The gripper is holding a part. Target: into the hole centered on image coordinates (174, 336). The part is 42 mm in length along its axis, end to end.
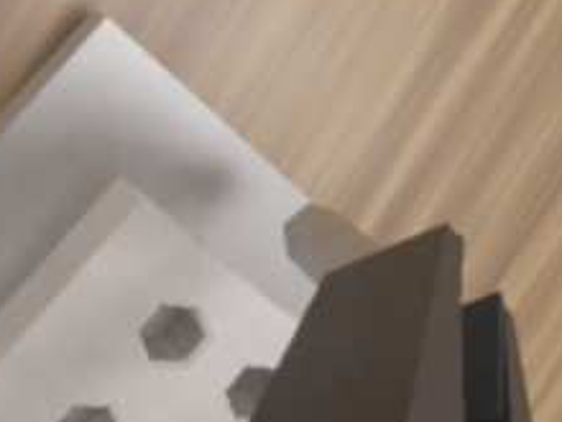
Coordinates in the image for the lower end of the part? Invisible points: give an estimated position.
x=311, y=232
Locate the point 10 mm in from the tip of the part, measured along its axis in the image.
x=334, y=253
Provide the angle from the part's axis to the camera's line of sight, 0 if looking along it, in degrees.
25
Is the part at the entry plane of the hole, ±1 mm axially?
no
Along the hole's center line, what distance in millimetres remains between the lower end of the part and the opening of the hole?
9 mm
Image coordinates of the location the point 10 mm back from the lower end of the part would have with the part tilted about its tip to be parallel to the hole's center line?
x=337, y=253
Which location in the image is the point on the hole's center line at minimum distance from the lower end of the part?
x=190, y=358
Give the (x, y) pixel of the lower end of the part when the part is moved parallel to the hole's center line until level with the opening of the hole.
x=290, y=216
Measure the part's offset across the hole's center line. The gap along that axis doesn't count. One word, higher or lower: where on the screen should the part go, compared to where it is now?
lower
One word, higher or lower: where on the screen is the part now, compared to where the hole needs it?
higher
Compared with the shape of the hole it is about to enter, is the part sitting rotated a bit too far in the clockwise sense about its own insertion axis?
Yes
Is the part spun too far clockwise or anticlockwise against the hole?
clockwise
